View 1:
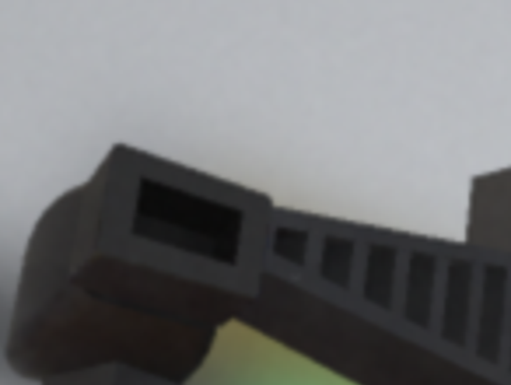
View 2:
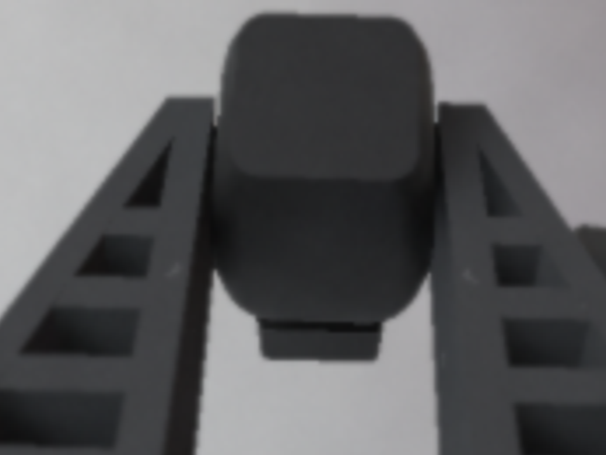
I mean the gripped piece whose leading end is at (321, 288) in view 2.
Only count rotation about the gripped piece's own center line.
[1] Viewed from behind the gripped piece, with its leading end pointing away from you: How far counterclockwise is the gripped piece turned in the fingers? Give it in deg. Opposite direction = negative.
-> -1

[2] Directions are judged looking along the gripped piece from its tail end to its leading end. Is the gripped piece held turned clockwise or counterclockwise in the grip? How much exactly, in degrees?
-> clockwise, 1°
